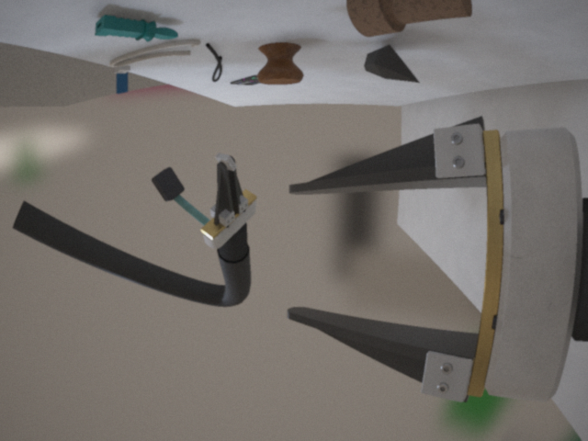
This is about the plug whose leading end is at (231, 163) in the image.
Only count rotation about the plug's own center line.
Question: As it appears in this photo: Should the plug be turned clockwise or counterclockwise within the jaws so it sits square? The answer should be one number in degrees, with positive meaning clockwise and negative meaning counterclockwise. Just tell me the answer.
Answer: 15

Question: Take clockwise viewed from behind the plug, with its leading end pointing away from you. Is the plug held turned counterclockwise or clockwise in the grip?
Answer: Clockwise

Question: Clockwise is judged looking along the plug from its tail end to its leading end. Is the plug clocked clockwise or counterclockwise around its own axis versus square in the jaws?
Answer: Clockwise
